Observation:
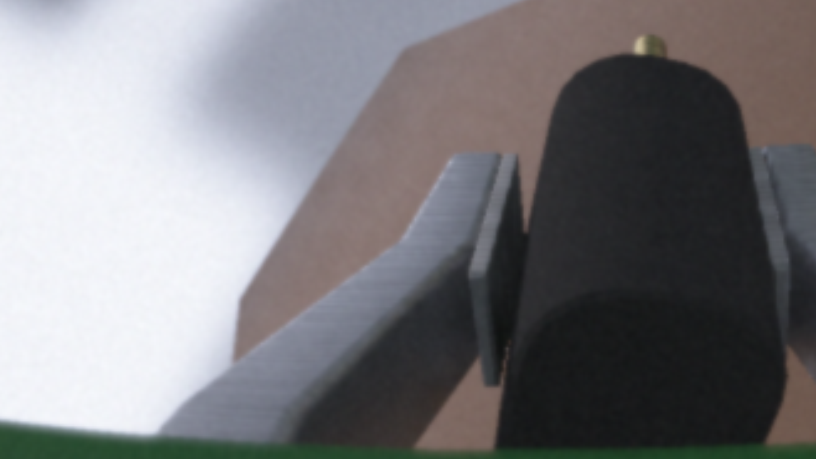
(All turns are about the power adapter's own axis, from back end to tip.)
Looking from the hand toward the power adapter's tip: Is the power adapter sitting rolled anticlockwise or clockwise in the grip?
clockwise
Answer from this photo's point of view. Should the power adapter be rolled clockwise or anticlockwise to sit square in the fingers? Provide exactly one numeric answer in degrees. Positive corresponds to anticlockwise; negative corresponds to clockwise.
15
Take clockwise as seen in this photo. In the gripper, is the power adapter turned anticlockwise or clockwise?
clockwise
